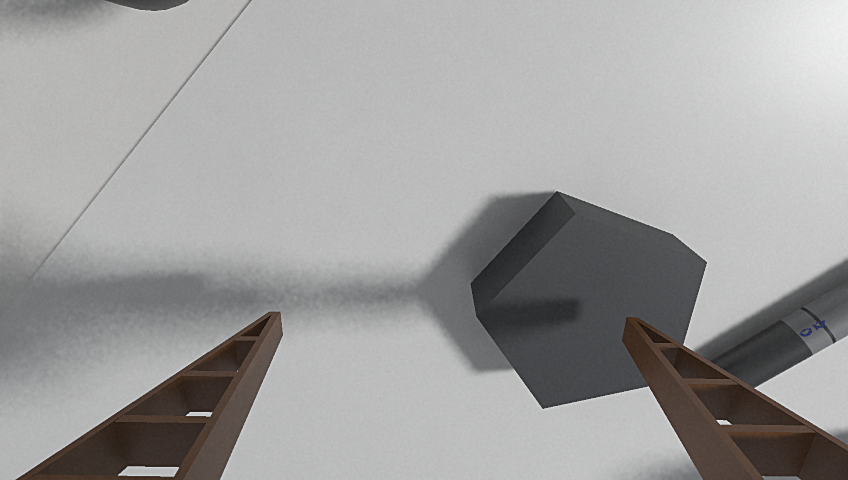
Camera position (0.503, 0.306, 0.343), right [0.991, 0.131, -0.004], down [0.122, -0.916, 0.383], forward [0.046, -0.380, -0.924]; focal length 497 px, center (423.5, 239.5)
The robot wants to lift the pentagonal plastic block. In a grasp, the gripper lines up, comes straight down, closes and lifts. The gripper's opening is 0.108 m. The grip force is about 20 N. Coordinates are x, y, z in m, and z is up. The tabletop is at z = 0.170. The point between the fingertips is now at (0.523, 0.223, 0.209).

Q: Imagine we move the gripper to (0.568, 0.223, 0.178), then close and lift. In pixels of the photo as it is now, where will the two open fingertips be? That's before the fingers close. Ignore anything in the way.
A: (423, 292) and (710, 297)

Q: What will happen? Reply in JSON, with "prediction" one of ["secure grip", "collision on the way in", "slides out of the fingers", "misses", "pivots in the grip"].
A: {"prediction": "secure grip"}
